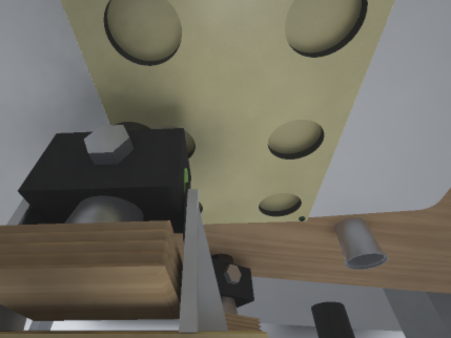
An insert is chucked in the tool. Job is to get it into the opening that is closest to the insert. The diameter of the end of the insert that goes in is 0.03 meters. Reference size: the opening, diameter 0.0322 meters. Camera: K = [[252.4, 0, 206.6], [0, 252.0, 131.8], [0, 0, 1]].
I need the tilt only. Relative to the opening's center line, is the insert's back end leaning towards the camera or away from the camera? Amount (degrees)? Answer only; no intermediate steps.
0°
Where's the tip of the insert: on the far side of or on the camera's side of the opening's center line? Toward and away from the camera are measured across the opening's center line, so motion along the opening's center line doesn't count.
Camera's side
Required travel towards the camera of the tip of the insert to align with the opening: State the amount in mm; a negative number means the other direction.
-8.8
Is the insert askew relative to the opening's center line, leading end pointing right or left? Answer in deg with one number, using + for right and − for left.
0
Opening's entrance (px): x=168, y=145
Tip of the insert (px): x=133, y=142
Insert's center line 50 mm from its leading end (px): x=104, y=234
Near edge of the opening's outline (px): x=174, y=126
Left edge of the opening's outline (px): x=141, y=140
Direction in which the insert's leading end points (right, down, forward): [0.00, -0.66, 0.75]
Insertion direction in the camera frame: [0.00, -0.66, 0.75]
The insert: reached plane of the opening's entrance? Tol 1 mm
No
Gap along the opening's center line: 11.9 mm
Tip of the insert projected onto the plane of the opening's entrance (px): x=138, y=128
